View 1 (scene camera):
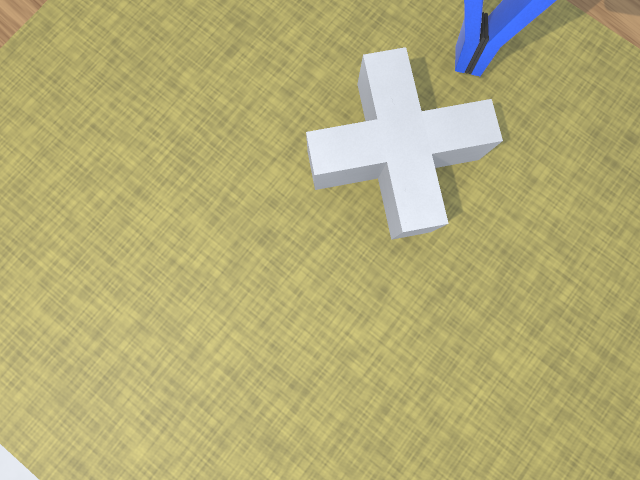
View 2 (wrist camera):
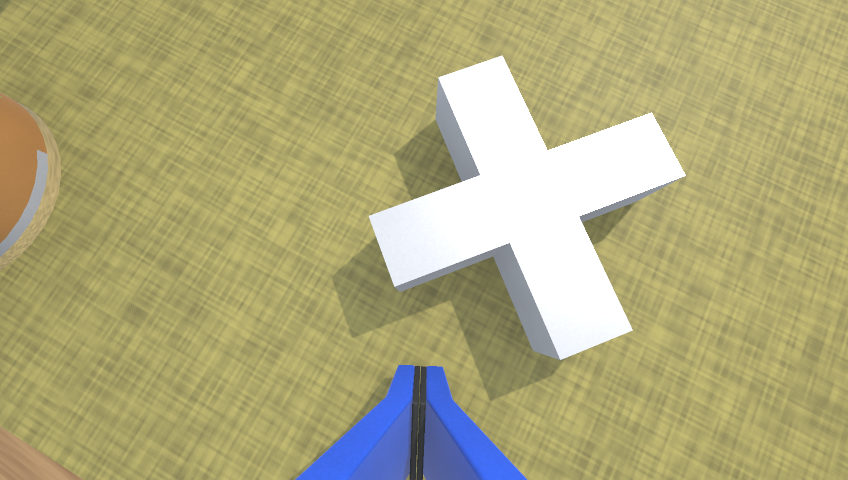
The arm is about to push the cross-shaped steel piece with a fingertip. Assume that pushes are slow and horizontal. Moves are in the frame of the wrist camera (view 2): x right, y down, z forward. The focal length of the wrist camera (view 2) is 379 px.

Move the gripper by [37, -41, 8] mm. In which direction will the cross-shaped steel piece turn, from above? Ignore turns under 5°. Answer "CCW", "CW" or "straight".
CCW
